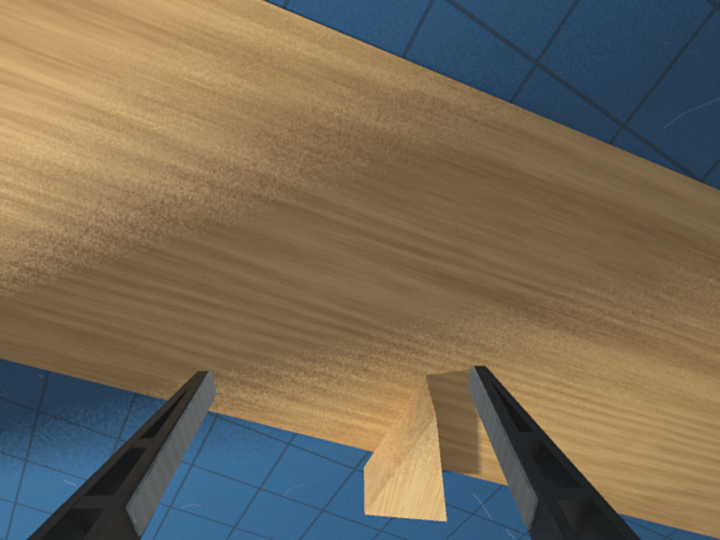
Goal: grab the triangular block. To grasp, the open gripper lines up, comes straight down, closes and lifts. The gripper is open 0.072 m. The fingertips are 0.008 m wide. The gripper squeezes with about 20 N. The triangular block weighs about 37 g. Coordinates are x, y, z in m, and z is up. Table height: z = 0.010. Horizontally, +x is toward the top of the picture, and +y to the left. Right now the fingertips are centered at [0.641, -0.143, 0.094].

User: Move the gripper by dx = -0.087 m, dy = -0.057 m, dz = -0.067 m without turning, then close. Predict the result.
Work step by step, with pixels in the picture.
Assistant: Open fingertips: [387, 424] and [515, 421]
Their height above the table: 0.017 m
Way in: clear.
The fingers overlap it by 0.013 m from their tips.
Width at the pads: 0.013 m
Once gripped, the pads press on it about 15° from head-on.
Weight: about 37 g
Center of mass: [411, 463], 0.034 m horizontally from the middle of where it's gripped
The pads can hold that.
Answer: It's held firmly, and lifts cleanly.

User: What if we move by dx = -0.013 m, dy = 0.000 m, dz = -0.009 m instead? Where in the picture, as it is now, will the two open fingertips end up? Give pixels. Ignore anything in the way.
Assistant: [231, 394] and [456, 390]

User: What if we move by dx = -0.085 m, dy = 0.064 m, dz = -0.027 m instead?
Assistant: [125, 490] and [285, 487]
